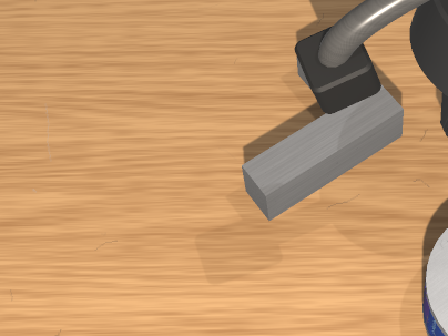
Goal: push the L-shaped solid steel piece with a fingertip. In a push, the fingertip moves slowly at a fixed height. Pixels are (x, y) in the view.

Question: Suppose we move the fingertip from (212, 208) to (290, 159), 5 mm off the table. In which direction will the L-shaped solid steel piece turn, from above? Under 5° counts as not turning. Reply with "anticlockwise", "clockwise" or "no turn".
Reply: no turn
